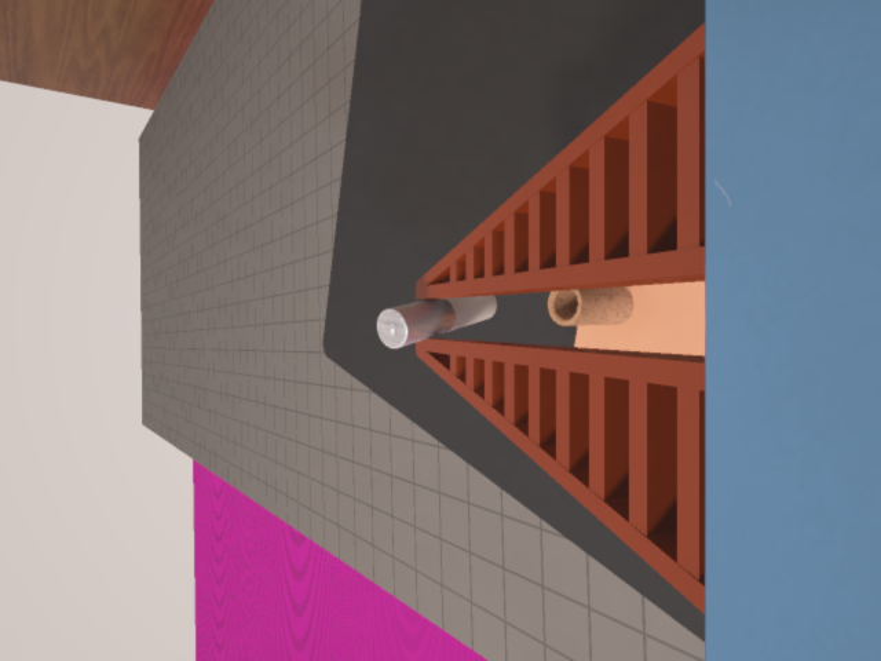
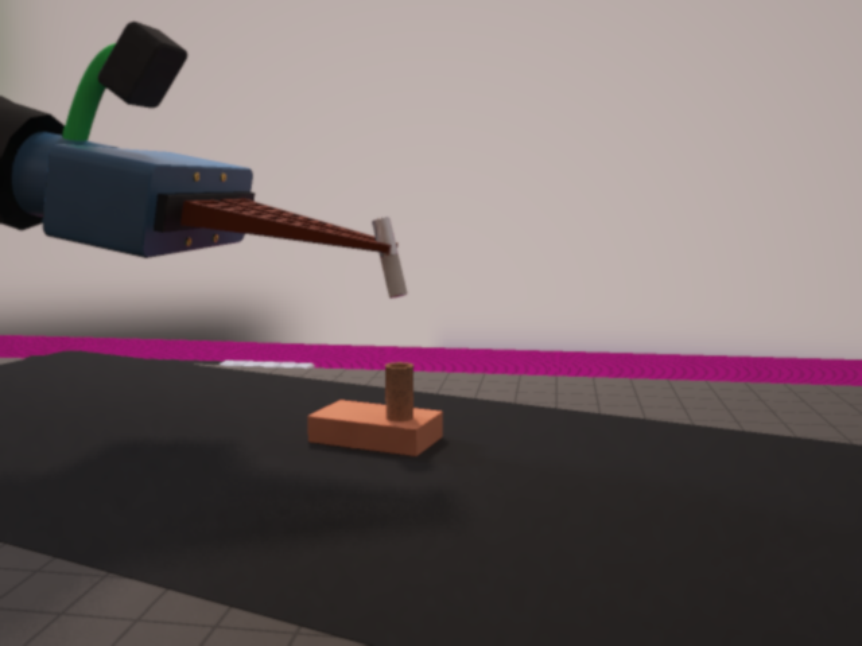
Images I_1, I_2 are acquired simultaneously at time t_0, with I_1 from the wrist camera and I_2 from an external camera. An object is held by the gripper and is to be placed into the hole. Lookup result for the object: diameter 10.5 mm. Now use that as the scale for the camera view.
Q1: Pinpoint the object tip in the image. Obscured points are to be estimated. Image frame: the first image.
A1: (483, 303)

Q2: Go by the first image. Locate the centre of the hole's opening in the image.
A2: (564, 303)

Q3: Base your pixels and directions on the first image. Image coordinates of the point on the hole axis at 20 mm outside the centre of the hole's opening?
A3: (524, 303)

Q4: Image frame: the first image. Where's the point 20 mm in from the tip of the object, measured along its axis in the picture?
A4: (446, 313)

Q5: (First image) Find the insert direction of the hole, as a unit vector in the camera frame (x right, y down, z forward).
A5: [0.81, -0.01, 0.59]

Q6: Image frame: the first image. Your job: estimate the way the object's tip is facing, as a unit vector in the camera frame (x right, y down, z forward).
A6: [0.61, -0.17, 0.77]

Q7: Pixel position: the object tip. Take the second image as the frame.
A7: (398, 296)

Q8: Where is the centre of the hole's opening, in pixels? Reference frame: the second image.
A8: (399, 365)

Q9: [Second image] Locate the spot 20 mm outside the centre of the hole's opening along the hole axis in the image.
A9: (398, 329)

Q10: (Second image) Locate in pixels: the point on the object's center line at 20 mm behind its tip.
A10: (390, 261)

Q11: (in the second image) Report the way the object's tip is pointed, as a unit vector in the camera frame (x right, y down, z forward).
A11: [0.23, 0.97, -0.06]

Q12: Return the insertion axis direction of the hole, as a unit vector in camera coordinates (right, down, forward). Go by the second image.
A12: [0.00, 0.99, 0.16]

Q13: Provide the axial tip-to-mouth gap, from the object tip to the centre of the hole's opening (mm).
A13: 39

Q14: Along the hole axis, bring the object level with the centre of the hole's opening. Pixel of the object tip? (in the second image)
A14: (399, 365)

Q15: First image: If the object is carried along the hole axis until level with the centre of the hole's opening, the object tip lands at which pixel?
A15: (564, 304)

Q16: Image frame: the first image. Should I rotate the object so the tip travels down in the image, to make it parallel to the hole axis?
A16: yes

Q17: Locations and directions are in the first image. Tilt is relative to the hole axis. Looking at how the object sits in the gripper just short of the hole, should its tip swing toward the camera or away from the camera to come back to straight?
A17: Its tip should swing 15.8° toward the camera.

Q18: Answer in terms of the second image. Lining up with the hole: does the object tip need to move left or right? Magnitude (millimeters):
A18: 0 mm
